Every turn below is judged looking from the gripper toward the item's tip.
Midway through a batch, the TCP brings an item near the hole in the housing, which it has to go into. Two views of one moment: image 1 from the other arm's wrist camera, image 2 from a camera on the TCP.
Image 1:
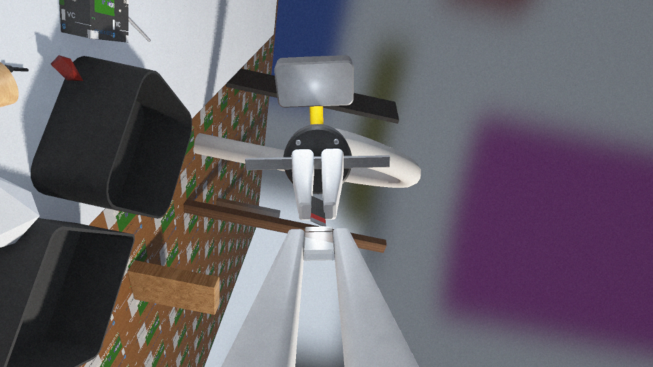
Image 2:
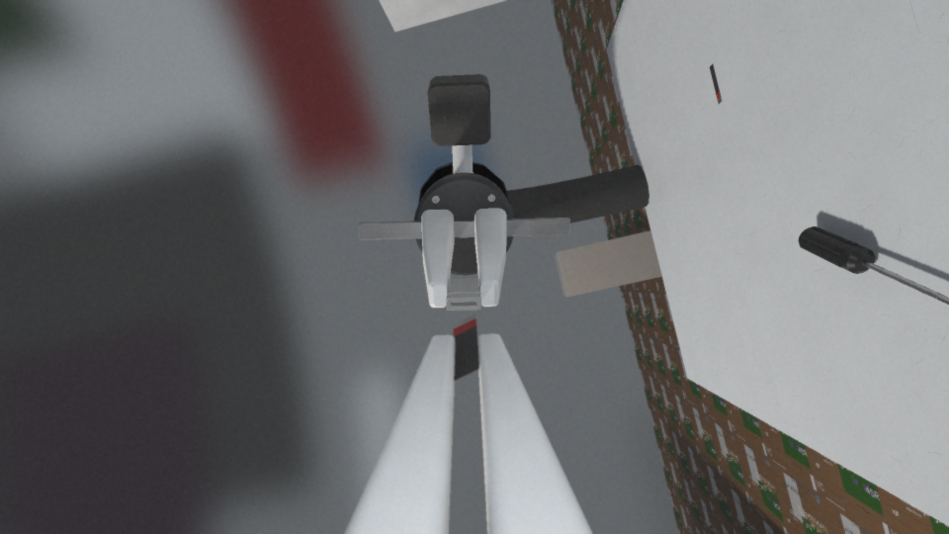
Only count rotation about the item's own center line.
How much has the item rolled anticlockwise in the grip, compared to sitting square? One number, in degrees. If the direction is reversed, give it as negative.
26.2
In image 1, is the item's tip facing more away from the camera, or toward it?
Toward
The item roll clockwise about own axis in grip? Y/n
No
